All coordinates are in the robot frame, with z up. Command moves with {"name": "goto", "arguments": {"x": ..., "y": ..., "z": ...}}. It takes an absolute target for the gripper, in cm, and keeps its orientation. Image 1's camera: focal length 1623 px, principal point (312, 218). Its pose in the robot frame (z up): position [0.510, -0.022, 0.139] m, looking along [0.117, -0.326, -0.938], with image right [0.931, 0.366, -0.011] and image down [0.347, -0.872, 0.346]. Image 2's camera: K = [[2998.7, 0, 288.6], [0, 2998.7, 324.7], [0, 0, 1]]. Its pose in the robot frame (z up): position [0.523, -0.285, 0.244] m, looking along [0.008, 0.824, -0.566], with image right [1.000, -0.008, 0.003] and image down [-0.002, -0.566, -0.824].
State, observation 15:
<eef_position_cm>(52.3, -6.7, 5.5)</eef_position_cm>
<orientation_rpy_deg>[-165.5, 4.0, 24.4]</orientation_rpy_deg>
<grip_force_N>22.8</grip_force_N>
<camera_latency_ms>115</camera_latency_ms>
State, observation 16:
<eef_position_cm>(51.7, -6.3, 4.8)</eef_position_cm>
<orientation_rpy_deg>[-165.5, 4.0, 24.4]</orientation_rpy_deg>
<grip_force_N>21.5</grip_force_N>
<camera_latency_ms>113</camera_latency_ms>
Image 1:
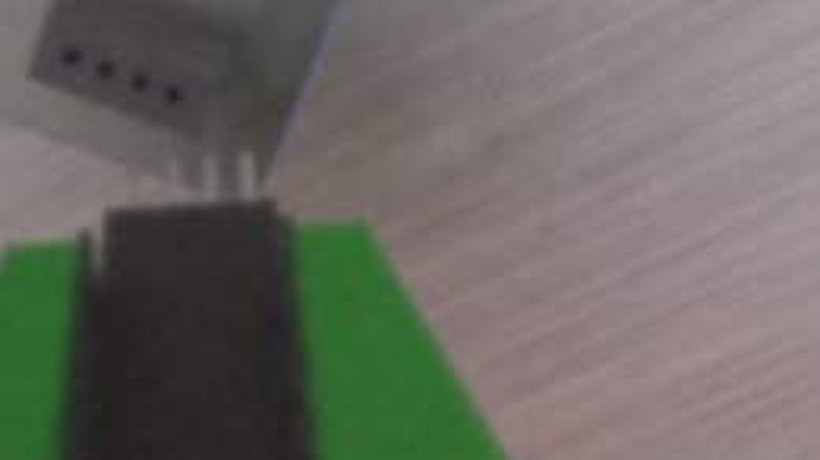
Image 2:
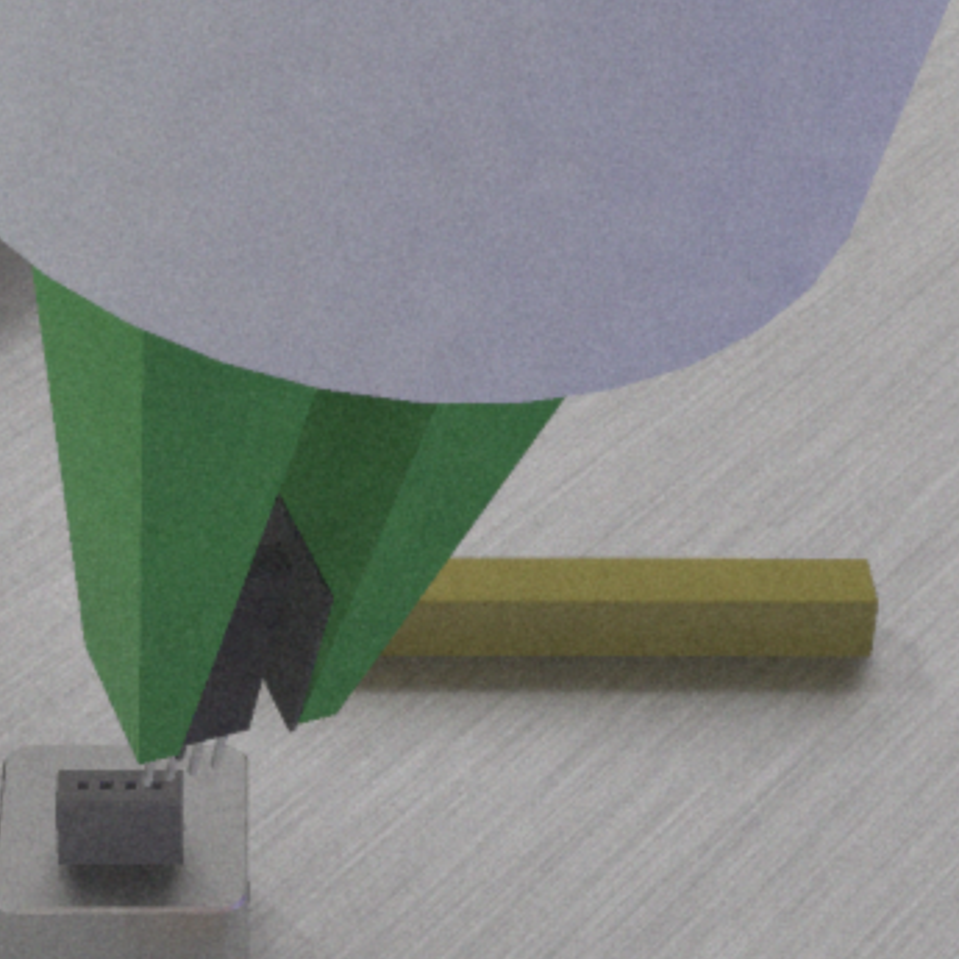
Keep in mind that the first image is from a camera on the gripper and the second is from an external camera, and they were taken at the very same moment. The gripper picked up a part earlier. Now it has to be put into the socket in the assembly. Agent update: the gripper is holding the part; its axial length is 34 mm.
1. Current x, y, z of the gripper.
(51.7, -6.3, 4.8)
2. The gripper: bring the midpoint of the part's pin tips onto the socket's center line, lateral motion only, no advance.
{"name": "goto", "arguments": {"x": 51.1, "y": -6.0, "z": 4.8}}
